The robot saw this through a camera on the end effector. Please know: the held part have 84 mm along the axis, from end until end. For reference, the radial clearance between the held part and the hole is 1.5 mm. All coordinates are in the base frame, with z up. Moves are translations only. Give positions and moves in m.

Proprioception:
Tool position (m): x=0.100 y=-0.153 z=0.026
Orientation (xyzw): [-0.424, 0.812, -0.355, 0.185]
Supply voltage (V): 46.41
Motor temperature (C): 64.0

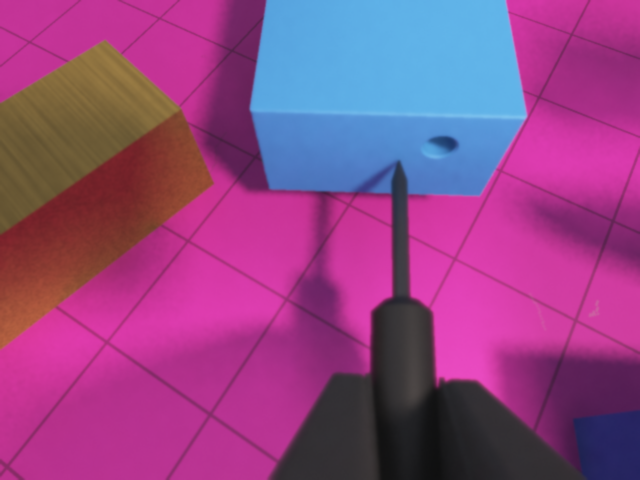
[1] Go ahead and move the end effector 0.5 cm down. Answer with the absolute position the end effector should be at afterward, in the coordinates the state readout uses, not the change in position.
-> x=0.100 y=-0.153 z=0.021
